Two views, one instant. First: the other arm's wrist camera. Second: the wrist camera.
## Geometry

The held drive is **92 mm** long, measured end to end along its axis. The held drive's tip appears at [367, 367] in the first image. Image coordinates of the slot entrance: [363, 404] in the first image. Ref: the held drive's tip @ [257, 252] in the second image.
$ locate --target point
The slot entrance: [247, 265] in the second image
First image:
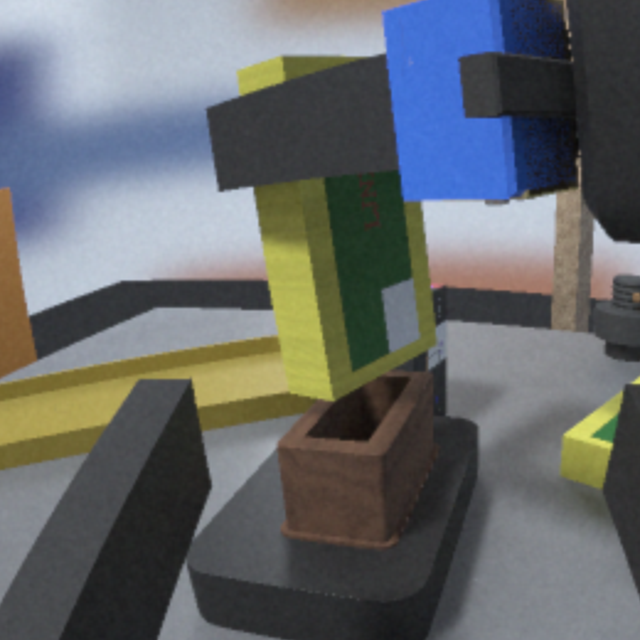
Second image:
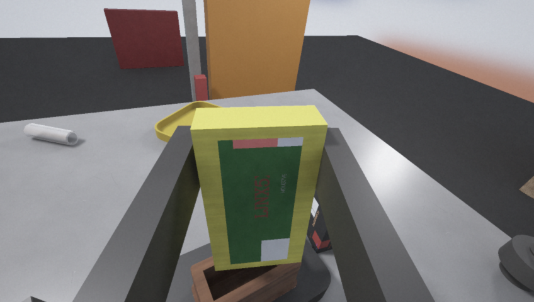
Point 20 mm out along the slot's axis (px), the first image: [359, 340]
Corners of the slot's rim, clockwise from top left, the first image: [359, 374], [412, 377], [368, 442], [303, 436]
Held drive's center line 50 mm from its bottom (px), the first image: [344, 203]
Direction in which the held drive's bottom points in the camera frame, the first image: [0.10, 0.89, 0.44]
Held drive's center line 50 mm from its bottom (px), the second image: [258, 193]
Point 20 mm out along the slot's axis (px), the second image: [249, 248]
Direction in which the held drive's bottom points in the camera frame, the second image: [-0.03, 0.82, 0.57]
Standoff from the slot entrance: 9.6 mm
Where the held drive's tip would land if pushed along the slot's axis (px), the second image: [256, 260]
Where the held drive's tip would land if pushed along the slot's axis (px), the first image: [368, 396]
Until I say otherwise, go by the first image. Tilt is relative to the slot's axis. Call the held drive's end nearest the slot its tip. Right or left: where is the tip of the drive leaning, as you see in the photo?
right
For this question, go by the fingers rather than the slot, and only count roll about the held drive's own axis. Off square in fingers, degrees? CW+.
-5.8°
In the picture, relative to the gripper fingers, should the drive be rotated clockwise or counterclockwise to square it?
It should be rotated clockwise.
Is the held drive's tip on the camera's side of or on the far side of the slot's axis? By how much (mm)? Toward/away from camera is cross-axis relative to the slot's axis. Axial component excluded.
Far side, 6.1 mm
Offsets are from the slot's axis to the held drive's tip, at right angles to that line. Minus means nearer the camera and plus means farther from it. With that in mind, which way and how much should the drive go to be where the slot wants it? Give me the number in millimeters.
-6.1 mm
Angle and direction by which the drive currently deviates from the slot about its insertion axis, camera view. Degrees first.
23.1° clockwise
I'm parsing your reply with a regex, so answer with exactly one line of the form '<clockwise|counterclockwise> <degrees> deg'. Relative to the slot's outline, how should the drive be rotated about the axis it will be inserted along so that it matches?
counterclockwise 23.1 deg
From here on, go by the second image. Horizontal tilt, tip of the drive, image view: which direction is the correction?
Left
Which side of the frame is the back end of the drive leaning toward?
Left
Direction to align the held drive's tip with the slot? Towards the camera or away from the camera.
Towards
